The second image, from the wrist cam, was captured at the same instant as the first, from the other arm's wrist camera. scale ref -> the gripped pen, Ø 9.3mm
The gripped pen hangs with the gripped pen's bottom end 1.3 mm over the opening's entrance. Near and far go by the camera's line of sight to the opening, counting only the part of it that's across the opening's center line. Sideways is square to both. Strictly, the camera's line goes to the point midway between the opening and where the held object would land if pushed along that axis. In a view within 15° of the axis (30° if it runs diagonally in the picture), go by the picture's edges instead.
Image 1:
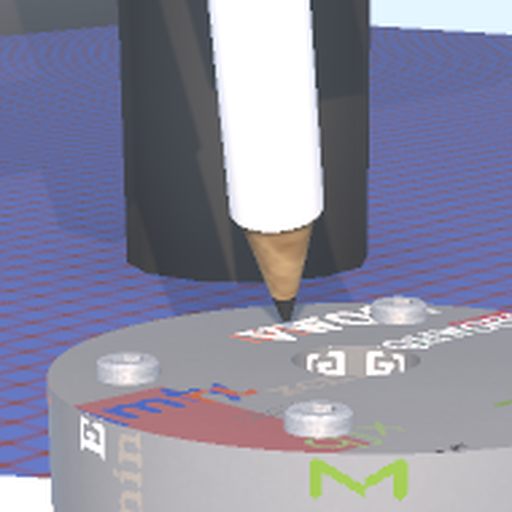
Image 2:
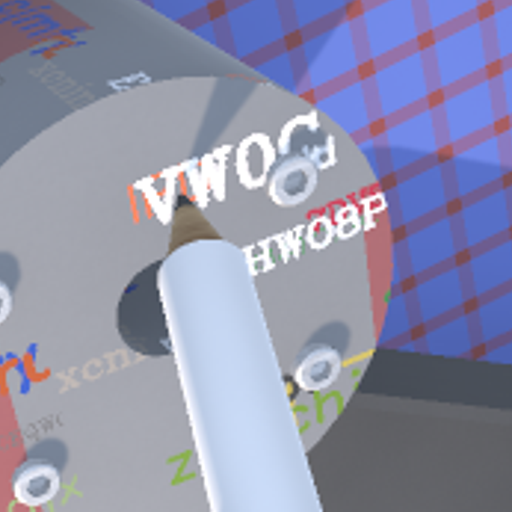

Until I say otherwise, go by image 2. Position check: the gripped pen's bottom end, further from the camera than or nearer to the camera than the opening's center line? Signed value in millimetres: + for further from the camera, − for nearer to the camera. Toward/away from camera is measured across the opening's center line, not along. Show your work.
Image 2: leading end at [181, 196], opening at [167, 307]
Image 1: leading end at [286, 319], opening at [355, 359]
Let g be the gap along the axis, d the offset away from image 2's camera, and s the offset downward in image 2
s ≈ -10.1 mm
In image 2 it looks -7.6 mm out along the axis: 0.59 g + 0.81 d + 0.04 s = -7.6
In image 1 it looks 4.1 mm out along the axis: 0.97 g - 0.05 d - 0.22 s = 4.1
Solving: g = 1.4 mm, d = -9.9 mm
So: -9.9
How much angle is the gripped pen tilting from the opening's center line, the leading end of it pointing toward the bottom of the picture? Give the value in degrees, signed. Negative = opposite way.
-21
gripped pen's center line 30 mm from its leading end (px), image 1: [263, 49]
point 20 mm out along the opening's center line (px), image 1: [359, 152]
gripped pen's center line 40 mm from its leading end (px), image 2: [252, 461]
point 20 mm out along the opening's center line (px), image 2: [247, 385]
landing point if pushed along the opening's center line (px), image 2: [176, 192]
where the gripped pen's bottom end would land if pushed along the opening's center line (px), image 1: [286, 332]
